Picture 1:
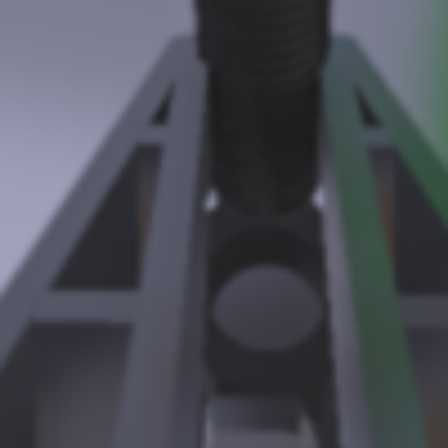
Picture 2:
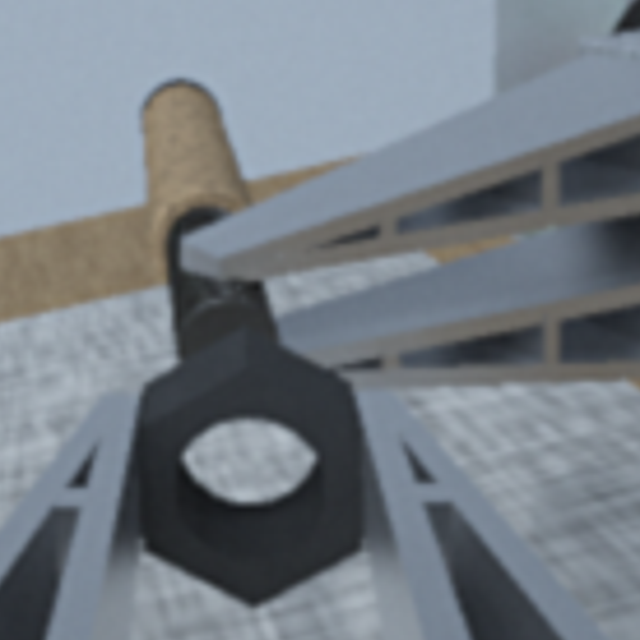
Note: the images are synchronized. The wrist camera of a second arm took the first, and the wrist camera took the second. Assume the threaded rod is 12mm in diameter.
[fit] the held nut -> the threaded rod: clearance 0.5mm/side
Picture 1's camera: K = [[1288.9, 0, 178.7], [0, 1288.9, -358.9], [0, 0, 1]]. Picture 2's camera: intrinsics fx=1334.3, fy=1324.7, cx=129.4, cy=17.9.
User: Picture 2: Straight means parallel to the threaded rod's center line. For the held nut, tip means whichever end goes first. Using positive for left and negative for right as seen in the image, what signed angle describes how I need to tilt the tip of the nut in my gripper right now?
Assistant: 5°
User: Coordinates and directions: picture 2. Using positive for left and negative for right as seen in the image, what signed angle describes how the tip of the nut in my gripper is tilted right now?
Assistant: -5°
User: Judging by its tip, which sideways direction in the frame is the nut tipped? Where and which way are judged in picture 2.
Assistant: Right
